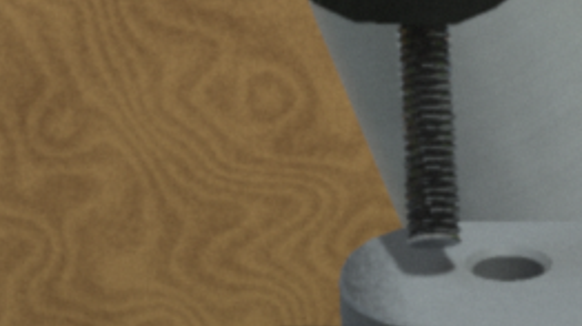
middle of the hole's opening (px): [508, 263]
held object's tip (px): [434, 243]
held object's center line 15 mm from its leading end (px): [424, 37]
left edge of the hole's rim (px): [471, 263]
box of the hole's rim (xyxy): [472, 249, 544, 278]
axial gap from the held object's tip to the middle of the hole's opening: 2 mm
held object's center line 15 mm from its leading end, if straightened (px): [431, 37]
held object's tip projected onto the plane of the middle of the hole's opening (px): [435, 272]
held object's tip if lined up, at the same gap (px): [508, 235]

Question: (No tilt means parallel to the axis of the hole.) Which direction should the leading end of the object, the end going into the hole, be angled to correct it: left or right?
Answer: left

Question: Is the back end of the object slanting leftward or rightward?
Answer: It slants leftward.

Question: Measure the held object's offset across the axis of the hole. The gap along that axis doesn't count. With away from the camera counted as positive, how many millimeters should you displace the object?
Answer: 1 mm

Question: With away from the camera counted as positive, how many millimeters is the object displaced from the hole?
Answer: -1 mm

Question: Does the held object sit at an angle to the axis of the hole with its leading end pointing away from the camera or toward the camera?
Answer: toward

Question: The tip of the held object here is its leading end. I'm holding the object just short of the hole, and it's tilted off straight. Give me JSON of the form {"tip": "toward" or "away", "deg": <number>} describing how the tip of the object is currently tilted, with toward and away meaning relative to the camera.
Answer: {"tip": "toward", "deg": 35}
